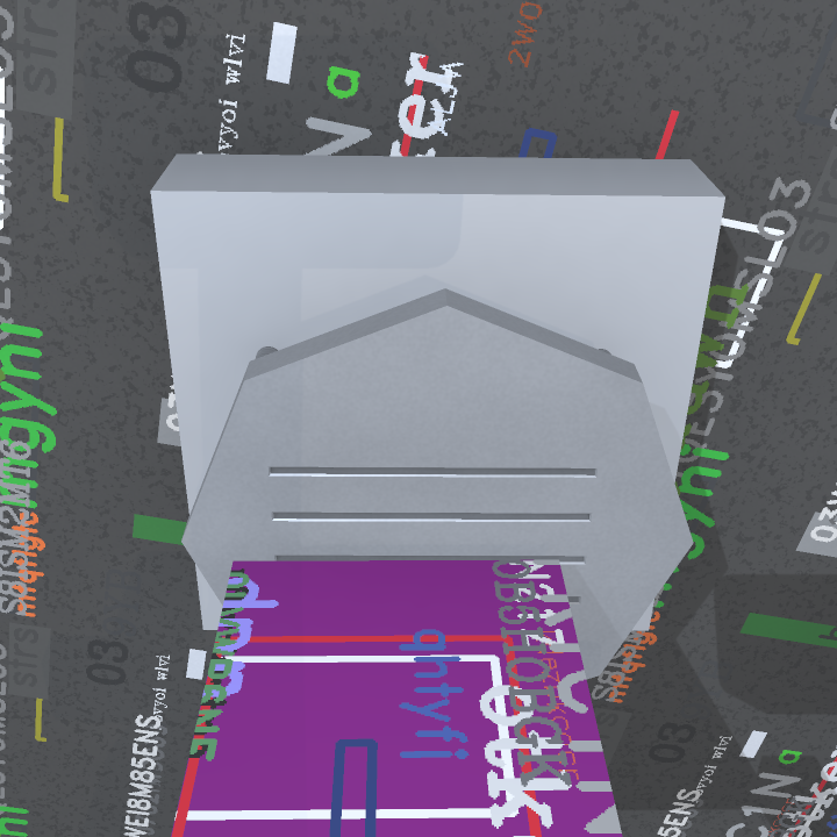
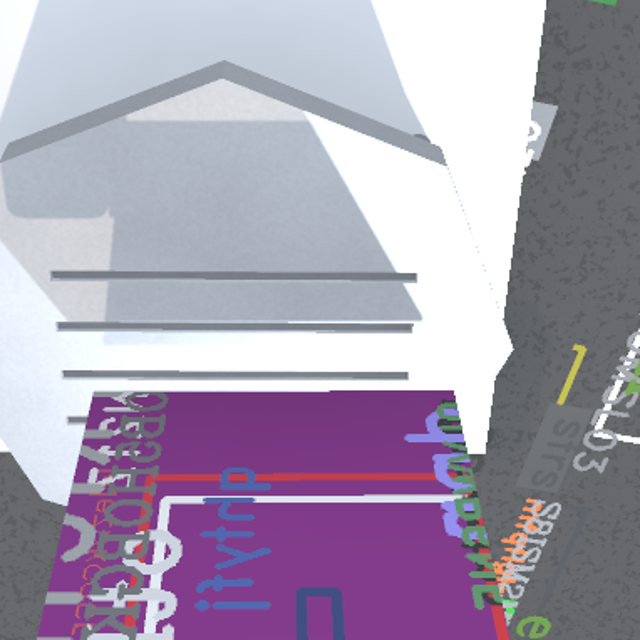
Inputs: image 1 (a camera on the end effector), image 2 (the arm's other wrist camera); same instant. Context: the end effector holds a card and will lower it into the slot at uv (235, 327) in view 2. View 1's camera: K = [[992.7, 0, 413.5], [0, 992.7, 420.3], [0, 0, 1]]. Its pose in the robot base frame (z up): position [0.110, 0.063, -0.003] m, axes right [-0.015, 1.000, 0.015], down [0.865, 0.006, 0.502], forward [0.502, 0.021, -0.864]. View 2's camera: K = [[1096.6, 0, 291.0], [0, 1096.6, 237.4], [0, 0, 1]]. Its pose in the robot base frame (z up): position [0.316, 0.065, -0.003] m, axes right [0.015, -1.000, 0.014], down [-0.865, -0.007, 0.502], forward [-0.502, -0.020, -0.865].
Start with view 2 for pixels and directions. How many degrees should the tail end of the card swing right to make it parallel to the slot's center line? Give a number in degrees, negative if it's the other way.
0
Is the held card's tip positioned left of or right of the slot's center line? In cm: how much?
Right, 0.62 cm
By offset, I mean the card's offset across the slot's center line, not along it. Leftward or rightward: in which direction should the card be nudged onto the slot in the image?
Leftward
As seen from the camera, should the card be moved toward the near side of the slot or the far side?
near
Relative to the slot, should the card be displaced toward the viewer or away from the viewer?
Toward the viewer
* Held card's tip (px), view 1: (396, 561)
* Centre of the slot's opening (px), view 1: (430, 559)
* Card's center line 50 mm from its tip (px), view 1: (397, 817)
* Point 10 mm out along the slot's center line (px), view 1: (432, 596)
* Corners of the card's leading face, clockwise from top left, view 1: (241, 560), (550, 559), (550, 563), (242, 564)
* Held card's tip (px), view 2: (274, 392)
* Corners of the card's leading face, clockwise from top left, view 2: (103, 390), (444, 389), (444, 394), (103, 395)
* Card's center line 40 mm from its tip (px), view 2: (273, 602)
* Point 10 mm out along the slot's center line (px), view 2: (232, 366)
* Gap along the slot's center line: 0.83 cm
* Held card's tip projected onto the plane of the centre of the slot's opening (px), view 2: (274, 359)
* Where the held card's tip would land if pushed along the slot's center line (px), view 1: (396, 532)
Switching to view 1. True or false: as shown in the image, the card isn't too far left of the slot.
False
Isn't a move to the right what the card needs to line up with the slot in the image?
Yes
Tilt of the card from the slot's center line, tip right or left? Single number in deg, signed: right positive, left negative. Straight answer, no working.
0
